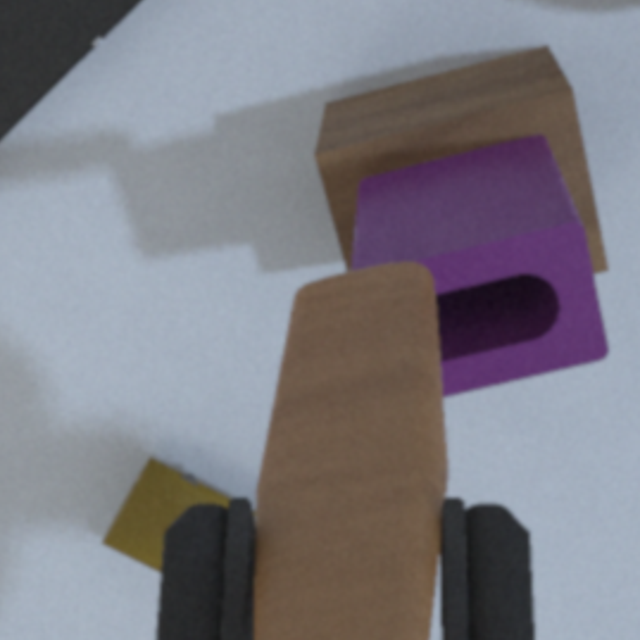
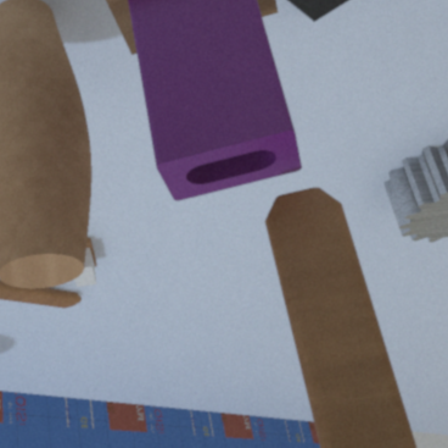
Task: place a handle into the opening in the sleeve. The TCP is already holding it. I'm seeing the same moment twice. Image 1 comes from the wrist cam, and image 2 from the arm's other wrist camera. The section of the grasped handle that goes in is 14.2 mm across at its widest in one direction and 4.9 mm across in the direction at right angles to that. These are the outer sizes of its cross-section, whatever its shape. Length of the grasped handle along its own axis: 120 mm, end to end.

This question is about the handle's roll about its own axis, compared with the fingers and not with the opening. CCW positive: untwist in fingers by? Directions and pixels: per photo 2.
-12°

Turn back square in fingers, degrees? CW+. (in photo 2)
+12°

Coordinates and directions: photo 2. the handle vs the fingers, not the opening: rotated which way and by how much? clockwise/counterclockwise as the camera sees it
counterclockwise, 12°

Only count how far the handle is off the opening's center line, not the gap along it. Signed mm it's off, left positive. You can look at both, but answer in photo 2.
-10.6 mm

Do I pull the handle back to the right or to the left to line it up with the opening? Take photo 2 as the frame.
left

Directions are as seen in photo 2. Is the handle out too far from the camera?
Yes

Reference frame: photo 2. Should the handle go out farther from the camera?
No

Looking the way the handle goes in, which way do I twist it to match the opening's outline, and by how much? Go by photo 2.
Counterclockwise, 2°
